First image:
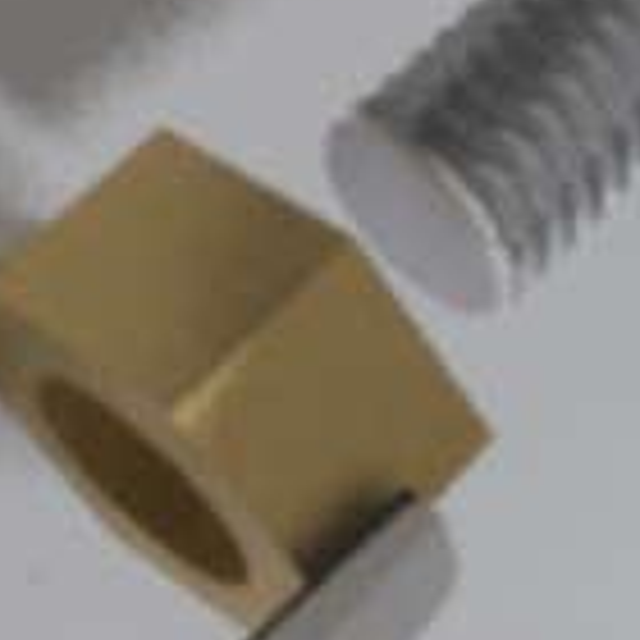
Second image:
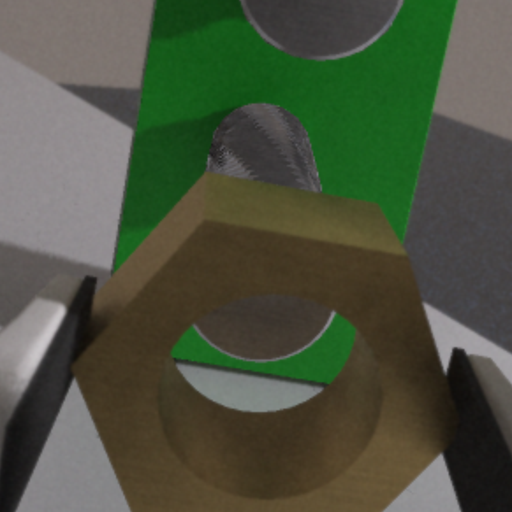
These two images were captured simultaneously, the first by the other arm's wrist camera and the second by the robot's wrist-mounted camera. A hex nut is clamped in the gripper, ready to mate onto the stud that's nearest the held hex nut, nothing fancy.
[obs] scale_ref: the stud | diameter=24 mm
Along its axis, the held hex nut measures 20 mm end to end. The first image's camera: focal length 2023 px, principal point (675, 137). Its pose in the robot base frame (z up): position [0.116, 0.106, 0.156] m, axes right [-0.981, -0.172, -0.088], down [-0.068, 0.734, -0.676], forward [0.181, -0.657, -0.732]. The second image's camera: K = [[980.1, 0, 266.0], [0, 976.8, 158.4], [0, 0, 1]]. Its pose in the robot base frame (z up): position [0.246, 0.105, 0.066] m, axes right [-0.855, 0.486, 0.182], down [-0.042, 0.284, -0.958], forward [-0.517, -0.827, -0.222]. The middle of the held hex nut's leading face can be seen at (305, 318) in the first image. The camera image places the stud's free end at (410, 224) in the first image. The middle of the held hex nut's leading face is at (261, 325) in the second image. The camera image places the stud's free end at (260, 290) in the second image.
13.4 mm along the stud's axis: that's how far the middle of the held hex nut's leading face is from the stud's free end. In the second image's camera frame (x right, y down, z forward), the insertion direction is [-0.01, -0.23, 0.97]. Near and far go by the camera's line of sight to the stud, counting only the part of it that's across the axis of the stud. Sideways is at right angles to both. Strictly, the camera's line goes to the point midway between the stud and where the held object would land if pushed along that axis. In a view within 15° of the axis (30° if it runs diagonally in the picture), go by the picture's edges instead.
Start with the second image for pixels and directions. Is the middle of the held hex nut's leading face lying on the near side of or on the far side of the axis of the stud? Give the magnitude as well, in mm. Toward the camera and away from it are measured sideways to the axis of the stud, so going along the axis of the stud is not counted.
near side, 0.1 mm

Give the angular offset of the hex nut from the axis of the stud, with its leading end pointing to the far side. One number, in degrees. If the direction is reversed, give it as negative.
-0.7

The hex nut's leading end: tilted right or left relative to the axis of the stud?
left

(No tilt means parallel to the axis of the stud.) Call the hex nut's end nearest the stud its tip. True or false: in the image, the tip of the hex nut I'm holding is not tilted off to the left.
False
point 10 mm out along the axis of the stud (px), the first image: (332, 294)
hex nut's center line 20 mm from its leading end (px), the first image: (142, 479)
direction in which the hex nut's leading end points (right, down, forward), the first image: [0.59, -0.63, 0.51]
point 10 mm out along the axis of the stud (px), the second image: (260, 316)
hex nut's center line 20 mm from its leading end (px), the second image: (270, 398)
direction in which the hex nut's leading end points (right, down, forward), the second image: [-0.05, -0.24, 0.97]
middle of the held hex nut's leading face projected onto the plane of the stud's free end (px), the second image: (261, 289)
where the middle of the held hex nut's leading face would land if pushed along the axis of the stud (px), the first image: (410, 224)

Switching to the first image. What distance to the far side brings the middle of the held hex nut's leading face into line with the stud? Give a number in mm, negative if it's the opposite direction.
0.1

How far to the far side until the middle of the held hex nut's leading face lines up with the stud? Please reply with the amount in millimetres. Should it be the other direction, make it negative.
0.1
